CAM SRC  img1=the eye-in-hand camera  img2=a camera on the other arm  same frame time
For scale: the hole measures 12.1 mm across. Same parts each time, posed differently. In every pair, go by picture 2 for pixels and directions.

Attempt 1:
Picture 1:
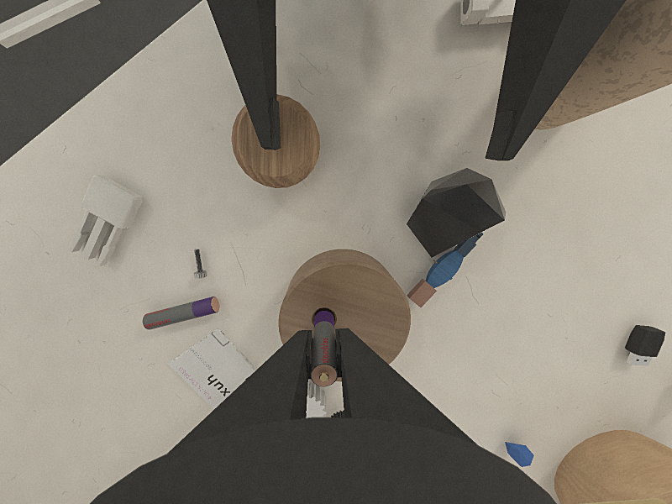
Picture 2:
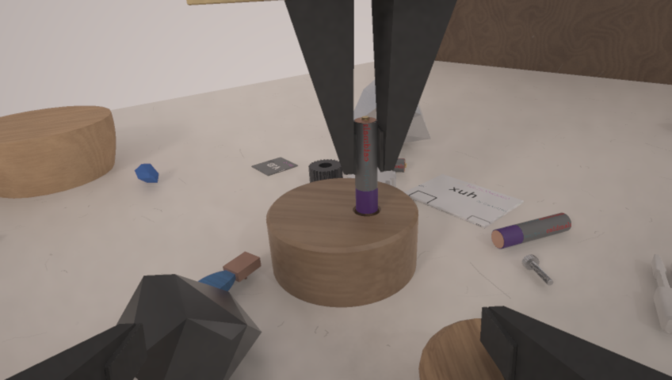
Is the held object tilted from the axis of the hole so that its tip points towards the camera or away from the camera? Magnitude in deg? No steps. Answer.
0°
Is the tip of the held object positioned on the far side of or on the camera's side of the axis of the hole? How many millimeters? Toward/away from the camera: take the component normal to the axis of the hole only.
0.0 mm
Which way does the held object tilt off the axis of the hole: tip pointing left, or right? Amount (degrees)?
0°
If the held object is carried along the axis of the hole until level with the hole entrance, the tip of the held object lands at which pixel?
(366, 209)

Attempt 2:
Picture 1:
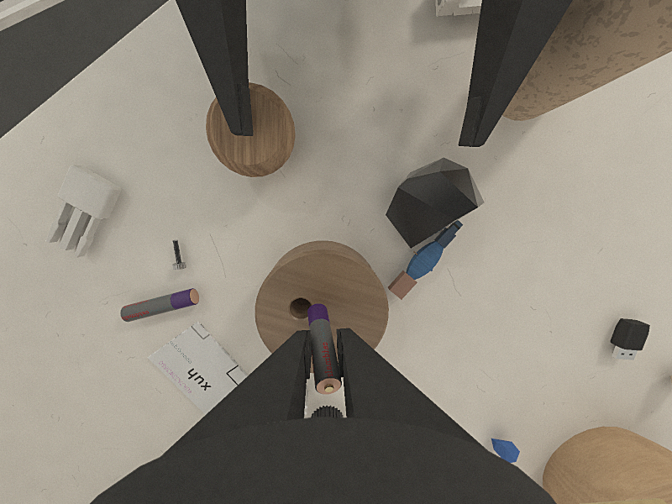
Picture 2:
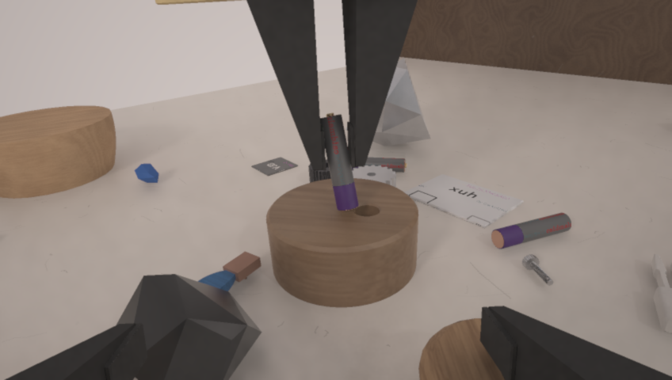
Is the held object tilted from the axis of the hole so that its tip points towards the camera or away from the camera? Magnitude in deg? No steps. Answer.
15° towards
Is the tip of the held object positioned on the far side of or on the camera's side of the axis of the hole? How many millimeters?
0.8 mm to the camera's side
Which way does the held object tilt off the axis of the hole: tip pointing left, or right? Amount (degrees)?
9° right
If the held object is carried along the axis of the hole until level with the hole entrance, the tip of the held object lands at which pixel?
(348, 210)

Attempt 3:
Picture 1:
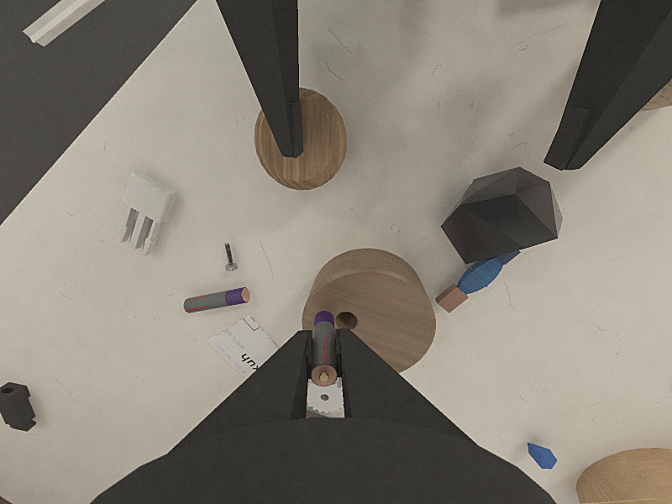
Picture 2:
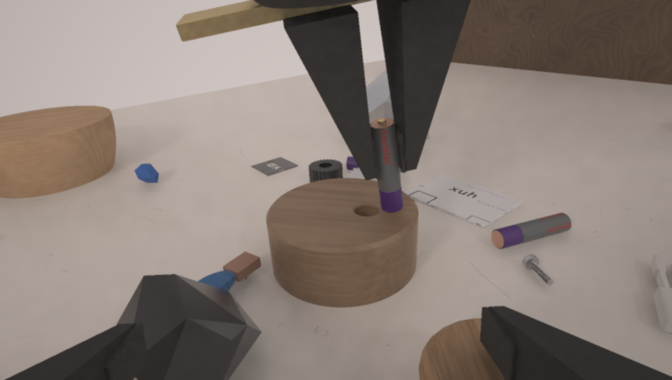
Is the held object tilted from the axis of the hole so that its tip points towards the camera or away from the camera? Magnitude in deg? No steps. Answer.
10° away
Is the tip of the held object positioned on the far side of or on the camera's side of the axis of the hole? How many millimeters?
0.0 mm
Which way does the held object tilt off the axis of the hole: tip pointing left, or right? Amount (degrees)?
6° right
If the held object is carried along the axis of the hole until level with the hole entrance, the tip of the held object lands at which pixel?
(392, 209)

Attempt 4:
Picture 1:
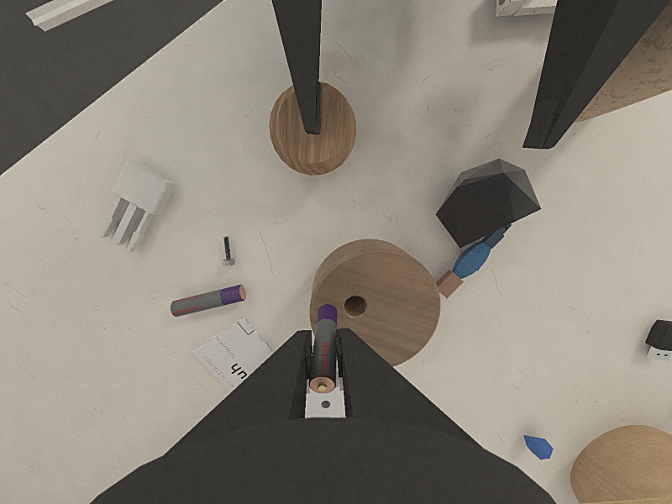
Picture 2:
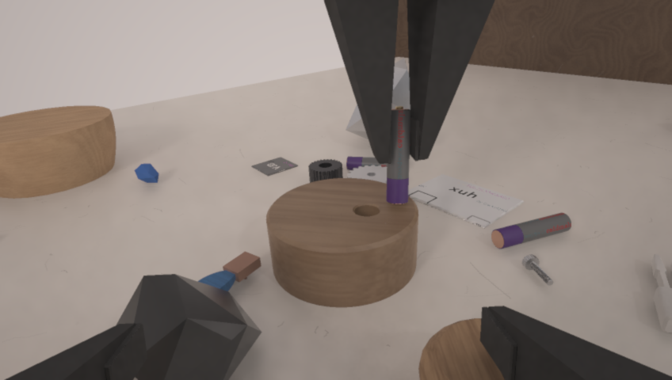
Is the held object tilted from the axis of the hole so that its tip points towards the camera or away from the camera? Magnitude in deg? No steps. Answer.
13° towards
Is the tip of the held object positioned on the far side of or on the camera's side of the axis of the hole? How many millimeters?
4.7 mm to the far side
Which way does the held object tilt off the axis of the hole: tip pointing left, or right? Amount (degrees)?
1° left
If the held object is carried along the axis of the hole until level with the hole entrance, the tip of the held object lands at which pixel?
(397, 205)

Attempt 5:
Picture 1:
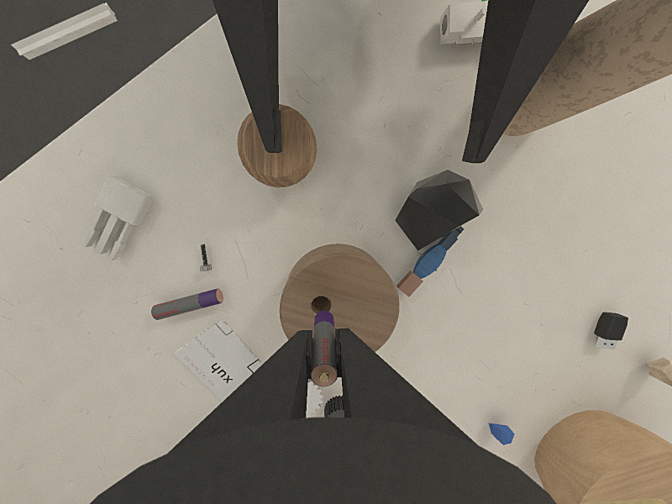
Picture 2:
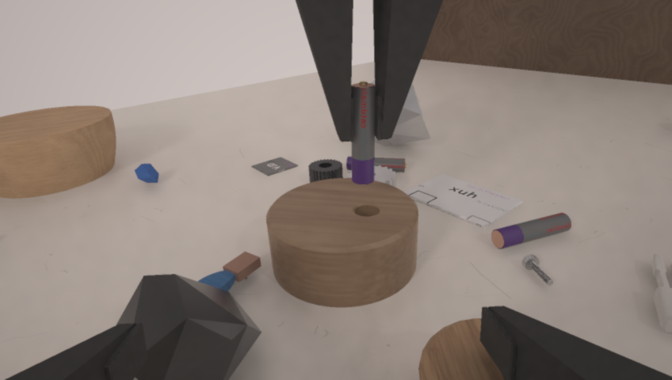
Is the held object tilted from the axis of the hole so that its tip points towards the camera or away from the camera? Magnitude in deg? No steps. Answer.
1° towards
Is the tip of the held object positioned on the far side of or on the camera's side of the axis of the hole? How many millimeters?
0.7 mm to the far side
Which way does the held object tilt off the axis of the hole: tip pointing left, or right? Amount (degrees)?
1° left
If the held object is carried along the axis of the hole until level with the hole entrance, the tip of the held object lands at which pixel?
(363, 208)
